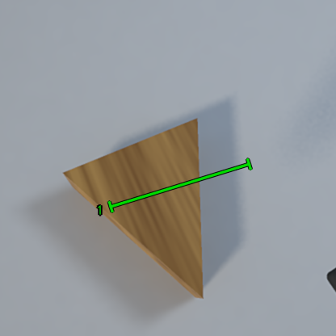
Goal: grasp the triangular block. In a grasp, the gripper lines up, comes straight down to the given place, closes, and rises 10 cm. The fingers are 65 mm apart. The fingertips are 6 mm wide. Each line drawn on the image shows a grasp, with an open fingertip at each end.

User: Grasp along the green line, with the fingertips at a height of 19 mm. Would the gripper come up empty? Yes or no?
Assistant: Yes
